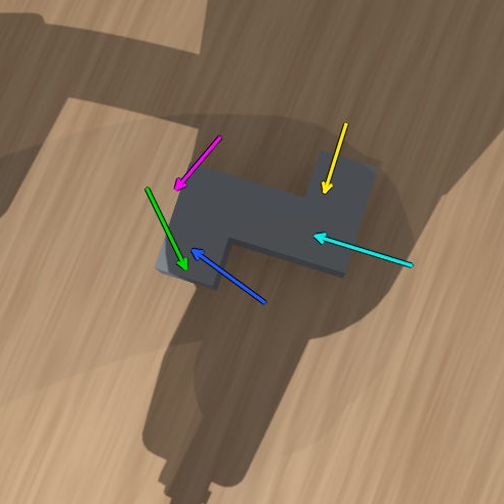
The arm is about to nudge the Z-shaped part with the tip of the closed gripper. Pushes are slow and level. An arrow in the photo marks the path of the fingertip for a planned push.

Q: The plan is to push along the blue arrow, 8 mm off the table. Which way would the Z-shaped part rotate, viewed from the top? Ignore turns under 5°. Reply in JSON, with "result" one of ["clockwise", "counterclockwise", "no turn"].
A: {"result": "clockwise"}
